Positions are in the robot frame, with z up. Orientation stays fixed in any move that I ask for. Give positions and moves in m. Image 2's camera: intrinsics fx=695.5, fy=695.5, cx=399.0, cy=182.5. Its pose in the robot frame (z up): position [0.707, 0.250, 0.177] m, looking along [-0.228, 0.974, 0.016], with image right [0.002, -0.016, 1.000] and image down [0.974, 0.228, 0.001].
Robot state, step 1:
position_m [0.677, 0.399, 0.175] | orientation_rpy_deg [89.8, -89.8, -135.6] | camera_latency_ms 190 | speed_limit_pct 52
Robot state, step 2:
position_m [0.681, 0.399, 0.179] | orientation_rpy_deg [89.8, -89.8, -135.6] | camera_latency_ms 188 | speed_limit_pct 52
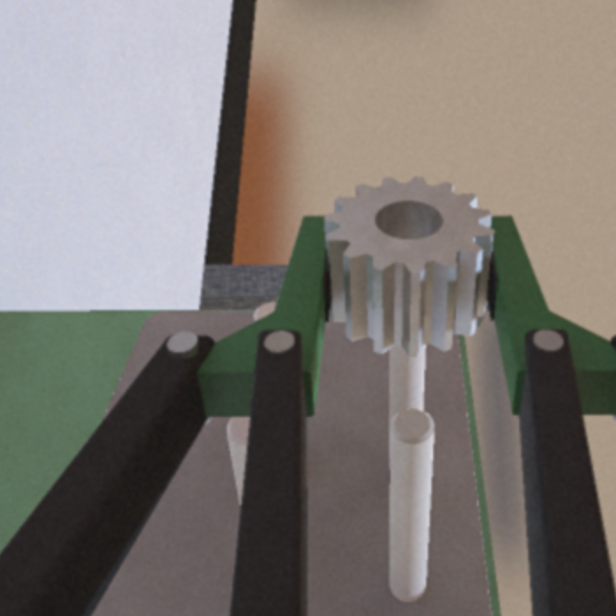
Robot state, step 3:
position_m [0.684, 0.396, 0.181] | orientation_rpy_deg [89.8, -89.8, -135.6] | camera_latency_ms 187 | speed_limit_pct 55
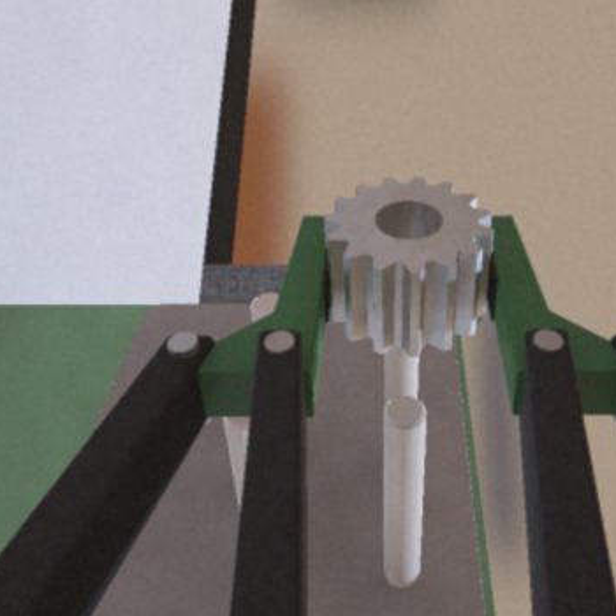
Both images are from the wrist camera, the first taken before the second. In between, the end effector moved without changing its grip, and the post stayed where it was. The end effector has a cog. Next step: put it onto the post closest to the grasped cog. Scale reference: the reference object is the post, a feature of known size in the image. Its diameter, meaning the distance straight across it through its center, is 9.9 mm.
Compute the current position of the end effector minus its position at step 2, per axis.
[0.003, -0.003, 0.002]

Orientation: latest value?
[89.8, -89.8, -135.6]
